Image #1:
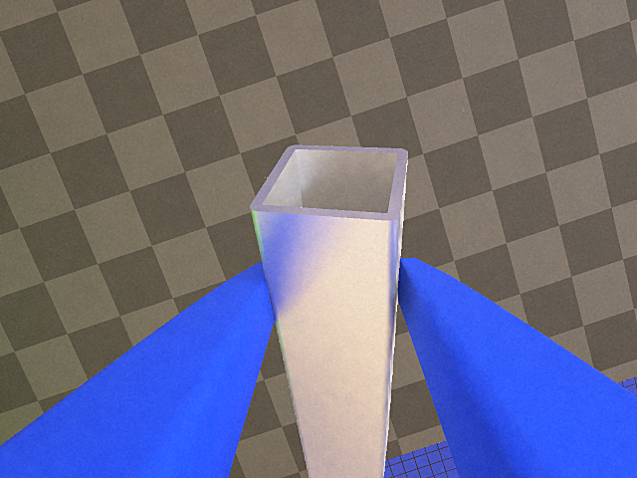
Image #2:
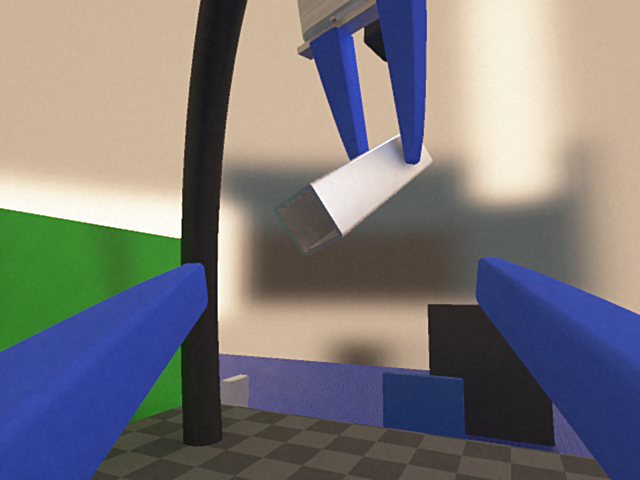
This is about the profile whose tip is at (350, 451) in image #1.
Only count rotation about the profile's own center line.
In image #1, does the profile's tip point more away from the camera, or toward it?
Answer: Away
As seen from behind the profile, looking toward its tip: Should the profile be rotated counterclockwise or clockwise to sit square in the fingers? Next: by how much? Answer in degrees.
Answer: Counterclockwise, 12°
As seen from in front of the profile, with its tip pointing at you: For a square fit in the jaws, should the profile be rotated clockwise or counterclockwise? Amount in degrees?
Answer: Clockwise, 12°
